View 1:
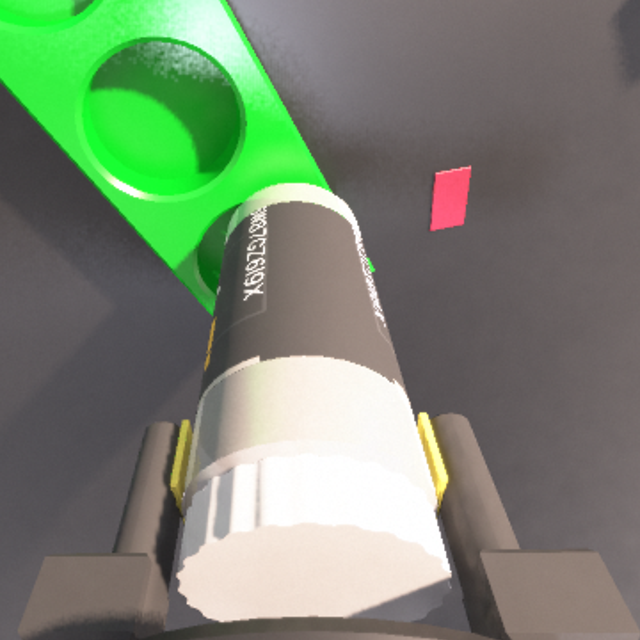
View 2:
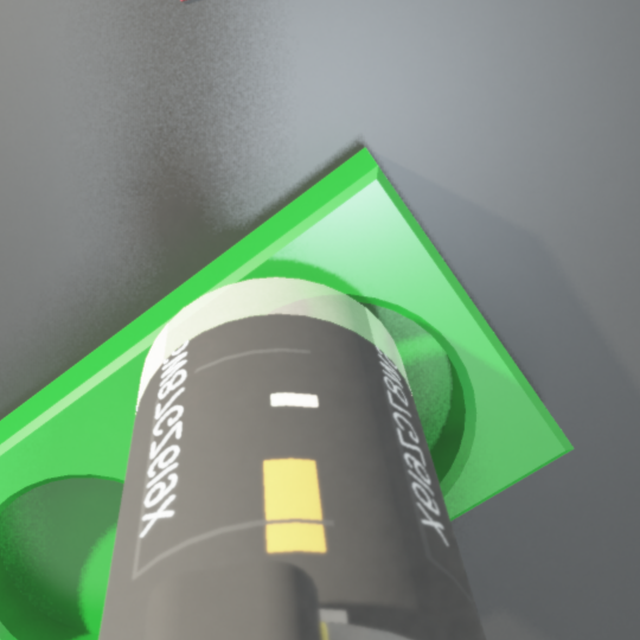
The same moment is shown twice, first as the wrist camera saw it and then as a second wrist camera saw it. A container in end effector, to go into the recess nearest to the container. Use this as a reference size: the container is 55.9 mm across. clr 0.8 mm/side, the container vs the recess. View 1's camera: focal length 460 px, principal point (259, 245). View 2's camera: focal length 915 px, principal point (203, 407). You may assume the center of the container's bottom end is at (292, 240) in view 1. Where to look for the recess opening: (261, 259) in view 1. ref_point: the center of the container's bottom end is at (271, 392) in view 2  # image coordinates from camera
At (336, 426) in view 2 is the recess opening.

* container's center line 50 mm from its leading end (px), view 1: (296, 320)
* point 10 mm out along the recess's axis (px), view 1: (264, 272)
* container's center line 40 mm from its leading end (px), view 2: (279, 513)
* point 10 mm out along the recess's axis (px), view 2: (339, 446)
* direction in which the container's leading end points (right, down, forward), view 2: [0.03, -0.55, 0.84]
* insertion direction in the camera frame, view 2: [0.07, -0.40, 0.92]
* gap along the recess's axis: 6.2 mm
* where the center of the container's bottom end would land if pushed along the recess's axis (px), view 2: (271, 382)
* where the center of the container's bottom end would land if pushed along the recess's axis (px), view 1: (289, 232)

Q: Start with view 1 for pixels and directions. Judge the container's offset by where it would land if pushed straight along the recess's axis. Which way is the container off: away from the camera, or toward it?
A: toward

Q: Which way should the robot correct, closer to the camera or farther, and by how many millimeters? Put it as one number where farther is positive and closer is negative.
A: +9.1 mm

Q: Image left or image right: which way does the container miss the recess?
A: Image right

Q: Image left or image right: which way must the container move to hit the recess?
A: Image left

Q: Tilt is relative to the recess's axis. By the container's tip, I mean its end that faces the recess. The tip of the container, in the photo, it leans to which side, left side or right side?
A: right

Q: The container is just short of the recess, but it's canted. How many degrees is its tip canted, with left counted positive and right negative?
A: -10°

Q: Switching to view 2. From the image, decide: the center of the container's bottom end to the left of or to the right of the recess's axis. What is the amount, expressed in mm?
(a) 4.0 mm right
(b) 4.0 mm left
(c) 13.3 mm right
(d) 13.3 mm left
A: d
